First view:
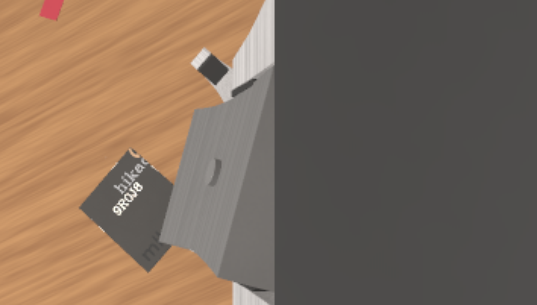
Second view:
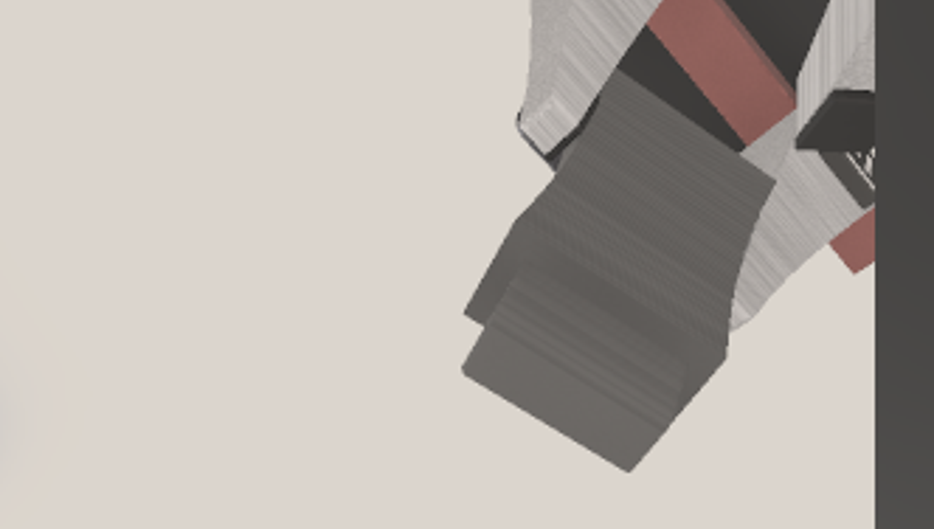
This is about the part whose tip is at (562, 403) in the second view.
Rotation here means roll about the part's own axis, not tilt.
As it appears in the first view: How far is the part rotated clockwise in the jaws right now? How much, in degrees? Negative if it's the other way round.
+15
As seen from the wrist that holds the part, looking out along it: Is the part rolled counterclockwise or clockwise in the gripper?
Clockwise
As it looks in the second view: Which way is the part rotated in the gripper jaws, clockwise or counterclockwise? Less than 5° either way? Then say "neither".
Counterclockwise
